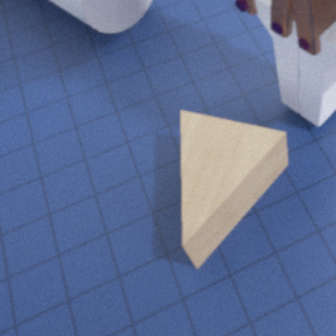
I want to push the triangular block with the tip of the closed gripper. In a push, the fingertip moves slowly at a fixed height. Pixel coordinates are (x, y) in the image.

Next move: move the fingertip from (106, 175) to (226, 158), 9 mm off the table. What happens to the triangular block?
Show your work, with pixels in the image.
In the image, it goes mostly right.
The center of mass is at (222, 174).
The push's line passes above the center of mass.
Pushing right, above the center of mass, turns it clockwise.
Answer: It slides, and turns clockwise by about 50° (seen from above).
